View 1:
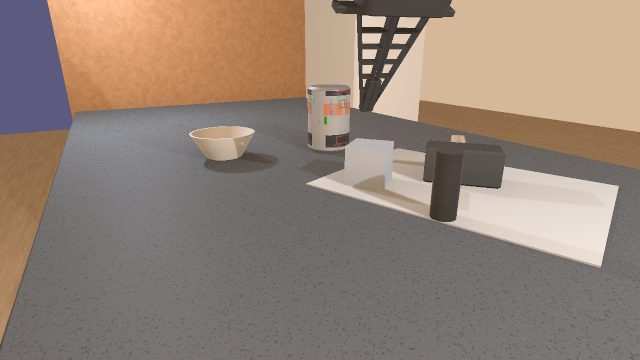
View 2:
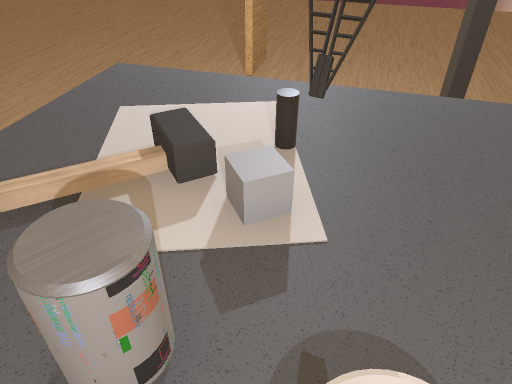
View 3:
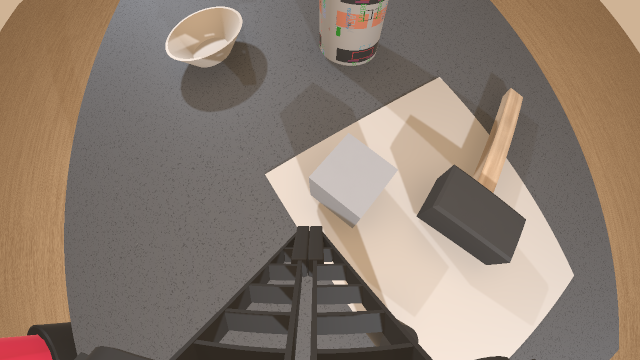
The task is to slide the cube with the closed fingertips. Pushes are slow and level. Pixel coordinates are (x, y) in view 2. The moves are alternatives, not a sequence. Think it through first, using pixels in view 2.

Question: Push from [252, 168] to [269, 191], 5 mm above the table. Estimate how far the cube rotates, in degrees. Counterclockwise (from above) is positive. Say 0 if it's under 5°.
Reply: Center of mass: [258, 184]
Looking along the push, its line passes 18 mm left of the center of mass.
Pushing on the left turns it clockwise.
Answer: -24

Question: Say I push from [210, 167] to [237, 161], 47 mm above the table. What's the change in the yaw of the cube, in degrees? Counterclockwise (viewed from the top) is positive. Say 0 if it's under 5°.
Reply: Center of mass: [258, 184]
Looking along the push, its line passes 16 mm left of the center of mass.
Pushing on the left turns it clockwise.
Answer: -21

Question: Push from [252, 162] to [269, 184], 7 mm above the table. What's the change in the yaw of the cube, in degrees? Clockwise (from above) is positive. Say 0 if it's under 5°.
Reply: Center of mass: [258, 184]
Looking along the push, its line passes 22 mm left of the center of mass.
Pushing on the left turns it clockwise.
Answer: 16
